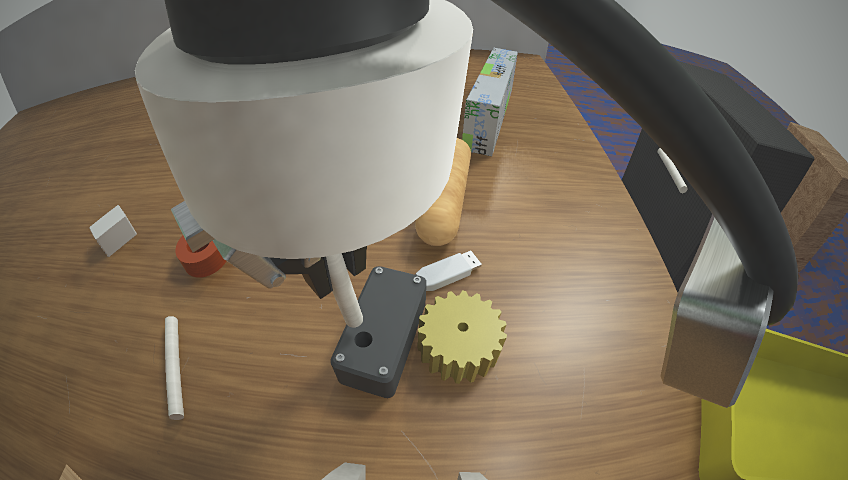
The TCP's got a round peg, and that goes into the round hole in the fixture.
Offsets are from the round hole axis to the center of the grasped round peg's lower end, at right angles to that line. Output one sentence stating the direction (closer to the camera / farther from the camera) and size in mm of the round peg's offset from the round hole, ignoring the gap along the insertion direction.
The round peg is 7.1 mm farther from the camera.

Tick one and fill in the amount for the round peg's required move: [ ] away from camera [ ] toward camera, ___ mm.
Toward camera, 7.1 mm

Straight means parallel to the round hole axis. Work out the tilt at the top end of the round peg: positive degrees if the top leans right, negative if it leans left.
-4.0°

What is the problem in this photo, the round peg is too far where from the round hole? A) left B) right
A

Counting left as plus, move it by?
-2.4 mm

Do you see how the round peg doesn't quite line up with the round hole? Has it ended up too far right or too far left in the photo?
It's ended up too far left.

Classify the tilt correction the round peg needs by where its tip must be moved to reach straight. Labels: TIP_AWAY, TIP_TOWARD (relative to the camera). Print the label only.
TIP_TOWARD

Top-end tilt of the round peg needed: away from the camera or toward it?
The top end needs tilting 3.2° away from the camera.

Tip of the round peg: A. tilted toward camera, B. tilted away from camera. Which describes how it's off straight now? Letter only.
B
